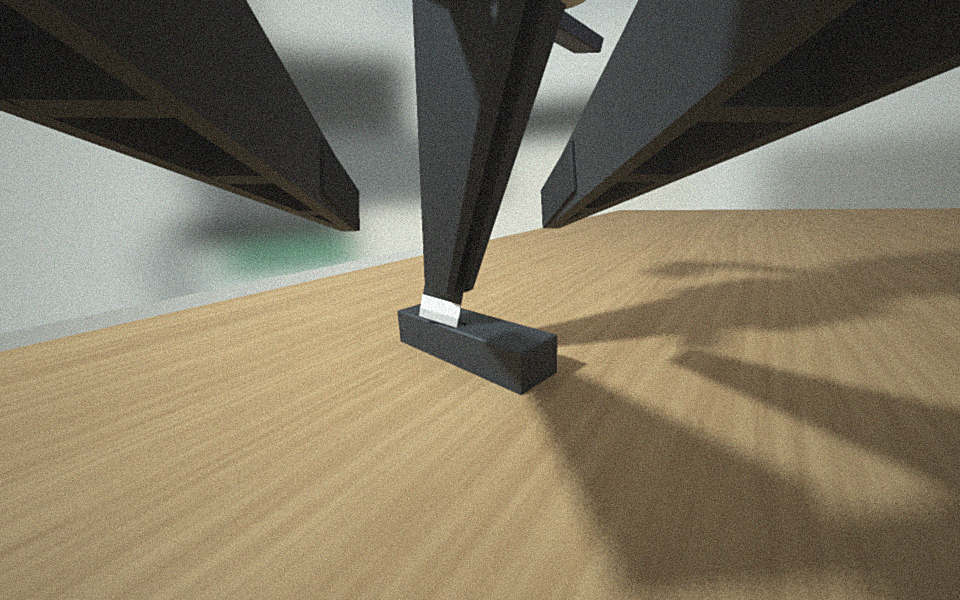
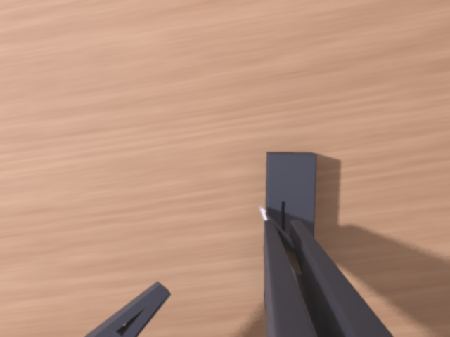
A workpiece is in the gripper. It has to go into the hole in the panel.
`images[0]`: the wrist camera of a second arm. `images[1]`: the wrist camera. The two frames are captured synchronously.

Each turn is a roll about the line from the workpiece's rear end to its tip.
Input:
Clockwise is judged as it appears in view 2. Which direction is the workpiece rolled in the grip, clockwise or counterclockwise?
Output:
counterclockwise
